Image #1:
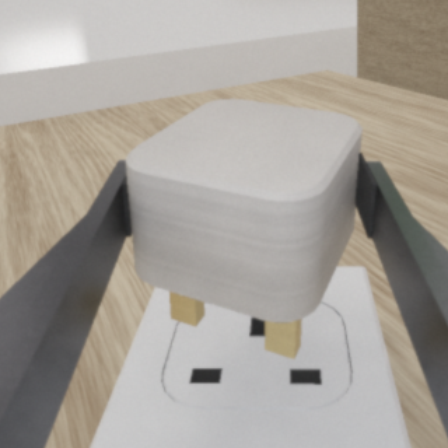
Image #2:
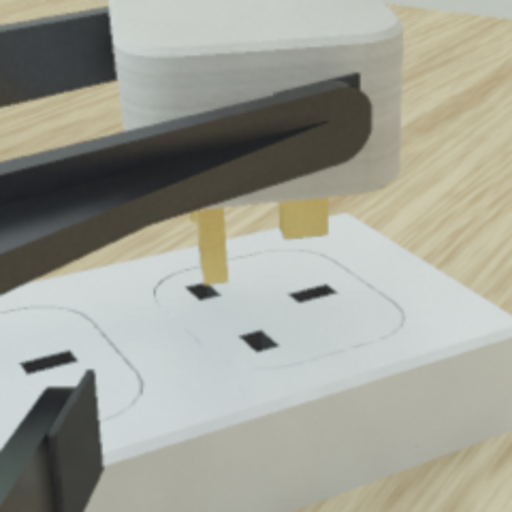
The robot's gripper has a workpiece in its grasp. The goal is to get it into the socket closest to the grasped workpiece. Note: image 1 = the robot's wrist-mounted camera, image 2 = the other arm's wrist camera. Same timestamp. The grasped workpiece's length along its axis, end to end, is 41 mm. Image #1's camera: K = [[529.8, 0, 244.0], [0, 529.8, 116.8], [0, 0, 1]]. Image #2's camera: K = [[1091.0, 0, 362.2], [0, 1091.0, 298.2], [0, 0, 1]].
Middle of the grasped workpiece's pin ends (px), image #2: (261, 238)
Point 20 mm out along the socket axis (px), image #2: (275, 199)
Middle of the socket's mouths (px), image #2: (277, 302)
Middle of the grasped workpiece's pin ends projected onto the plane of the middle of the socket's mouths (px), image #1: (254, 353)
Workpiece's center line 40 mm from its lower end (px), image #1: (252, 142)
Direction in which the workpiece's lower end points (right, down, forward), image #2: [-0.01, 0.85, 0.53]
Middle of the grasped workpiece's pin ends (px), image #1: (251, 305)
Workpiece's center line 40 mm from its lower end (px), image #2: (250, 12)
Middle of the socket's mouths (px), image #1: (257, 346)
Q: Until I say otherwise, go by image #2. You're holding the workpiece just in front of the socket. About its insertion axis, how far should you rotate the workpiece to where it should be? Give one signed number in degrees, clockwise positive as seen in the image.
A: -20°
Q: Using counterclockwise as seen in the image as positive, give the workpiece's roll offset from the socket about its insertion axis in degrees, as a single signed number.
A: -20
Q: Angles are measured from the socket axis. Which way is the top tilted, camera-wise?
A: Toward the camera.
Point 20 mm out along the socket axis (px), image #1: (252, 272)
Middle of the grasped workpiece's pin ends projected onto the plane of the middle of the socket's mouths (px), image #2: (263, 304)
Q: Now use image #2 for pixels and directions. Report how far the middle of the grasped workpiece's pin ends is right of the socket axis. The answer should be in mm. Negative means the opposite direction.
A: -2.5
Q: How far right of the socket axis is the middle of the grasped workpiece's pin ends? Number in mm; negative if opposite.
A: -2.5
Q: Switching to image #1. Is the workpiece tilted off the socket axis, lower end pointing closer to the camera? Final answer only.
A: No
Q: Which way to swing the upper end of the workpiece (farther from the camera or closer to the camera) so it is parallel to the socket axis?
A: Farther
